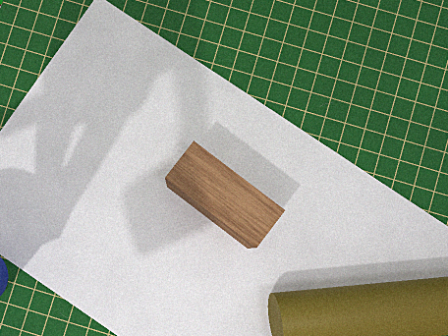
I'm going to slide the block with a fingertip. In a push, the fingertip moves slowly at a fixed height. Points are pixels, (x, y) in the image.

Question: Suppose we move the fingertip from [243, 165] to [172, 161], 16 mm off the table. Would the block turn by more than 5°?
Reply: Yes.

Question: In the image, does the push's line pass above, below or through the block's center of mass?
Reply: Above it

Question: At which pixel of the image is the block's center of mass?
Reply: [222, 197]

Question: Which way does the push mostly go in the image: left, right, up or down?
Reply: left
